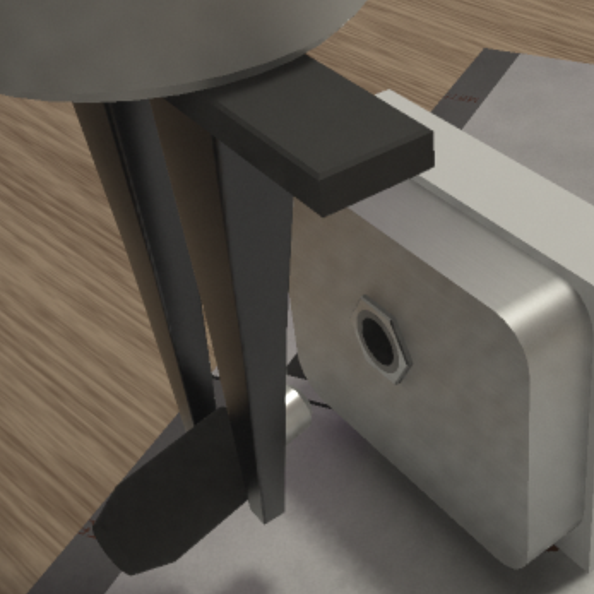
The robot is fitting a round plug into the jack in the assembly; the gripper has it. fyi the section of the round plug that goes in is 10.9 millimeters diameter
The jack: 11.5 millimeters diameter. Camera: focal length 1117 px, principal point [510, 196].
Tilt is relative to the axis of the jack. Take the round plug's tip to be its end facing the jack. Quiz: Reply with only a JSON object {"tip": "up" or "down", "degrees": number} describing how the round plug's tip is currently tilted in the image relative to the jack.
{"tip": "up", "degrees": 9}
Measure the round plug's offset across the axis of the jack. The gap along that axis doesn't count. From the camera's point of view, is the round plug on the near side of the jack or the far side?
The near side.
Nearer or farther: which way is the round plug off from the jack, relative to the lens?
Nearer
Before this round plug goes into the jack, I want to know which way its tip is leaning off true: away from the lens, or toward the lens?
Away from the lens
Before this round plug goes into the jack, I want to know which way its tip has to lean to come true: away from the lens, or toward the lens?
Toward the lens
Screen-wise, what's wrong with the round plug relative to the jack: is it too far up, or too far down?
It's too far down on the screen.
